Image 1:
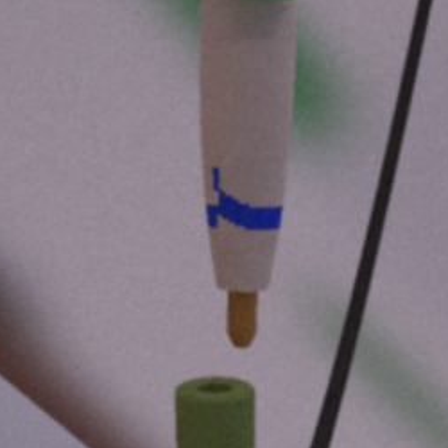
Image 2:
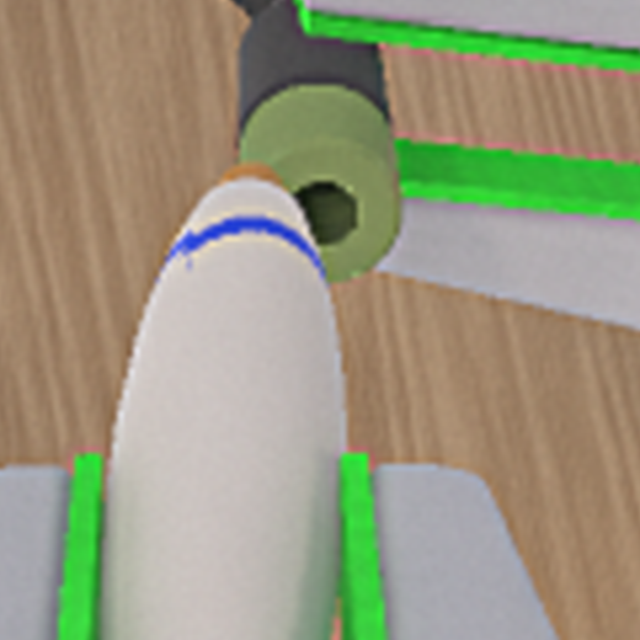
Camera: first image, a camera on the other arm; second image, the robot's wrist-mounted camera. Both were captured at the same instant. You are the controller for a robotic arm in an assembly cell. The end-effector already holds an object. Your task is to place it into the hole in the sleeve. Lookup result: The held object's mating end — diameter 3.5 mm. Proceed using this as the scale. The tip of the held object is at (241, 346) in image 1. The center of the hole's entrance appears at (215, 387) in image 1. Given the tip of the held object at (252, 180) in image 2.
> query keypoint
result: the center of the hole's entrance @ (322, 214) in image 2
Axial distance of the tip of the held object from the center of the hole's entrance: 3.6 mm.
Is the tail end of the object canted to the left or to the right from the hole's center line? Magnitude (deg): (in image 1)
1° right
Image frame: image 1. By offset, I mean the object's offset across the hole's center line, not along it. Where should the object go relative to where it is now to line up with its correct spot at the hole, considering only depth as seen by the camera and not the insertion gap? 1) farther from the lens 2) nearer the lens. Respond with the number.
2
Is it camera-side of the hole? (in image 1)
No.
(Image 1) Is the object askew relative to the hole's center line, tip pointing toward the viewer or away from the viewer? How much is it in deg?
3° toward
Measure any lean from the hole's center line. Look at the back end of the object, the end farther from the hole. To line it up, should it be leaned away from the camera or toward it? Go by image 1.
Toward it
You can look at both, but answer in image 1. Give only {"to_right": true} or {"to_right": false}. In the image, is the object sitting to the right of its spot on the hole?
{"to_right": true}
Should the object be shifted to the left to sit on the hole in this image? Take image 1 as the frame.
Yes
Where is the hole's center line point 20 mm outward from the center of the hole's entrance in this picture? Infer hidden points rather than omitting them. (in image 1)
(212, 205)
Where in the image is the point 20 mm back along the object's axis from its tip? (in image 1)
(245, 167)
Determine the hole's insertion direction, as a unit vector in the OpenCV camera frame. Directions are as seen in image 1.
[-0.01, 0.93, 0.36]
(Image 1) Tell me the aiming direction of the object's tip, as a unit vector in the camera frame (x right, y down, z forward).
[-0.03, 0.95, 0.32]
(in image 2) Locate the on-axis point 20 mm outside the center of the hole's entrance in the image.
(337, 391)
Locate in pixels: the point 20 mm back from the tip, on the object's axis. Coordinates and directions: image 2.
(238, 348)
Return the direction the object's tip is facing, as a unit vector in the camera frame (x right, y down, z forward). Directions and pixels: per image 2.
[-0.01, -0.44, 0.90]
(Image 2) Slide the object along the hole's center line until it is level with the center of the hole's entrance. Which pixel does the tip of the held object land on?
(251, 152)
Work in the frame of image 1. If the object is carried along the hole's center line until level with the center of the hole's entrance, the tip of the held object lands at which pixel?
(241, 375)
